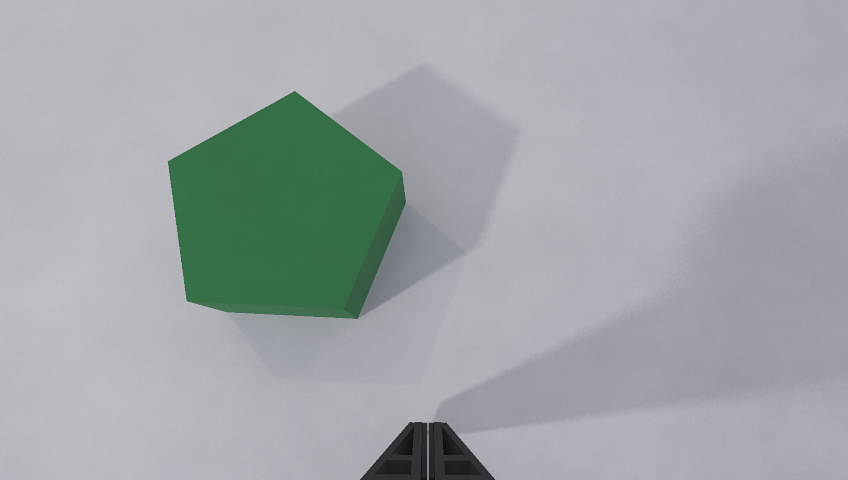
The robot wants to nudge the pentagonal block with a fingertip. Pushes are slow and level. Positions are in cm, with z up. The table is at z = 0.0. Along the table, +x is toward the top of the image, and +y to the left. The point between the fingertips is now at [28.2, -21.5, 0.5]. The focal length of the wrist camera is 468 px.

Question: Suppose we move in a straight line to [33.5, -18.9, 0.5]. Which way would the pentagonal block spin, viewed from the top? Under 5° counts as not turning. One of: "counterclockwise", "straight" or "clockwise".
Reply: straight

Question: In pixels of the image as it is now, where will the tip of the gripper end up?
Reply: [348, 263]

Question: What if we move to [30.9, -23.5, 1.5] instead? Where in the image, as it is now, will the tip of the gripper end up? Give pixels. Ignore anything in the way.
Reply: [493, 341]

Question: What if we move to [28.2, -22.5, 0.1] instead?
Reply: [458, 431]
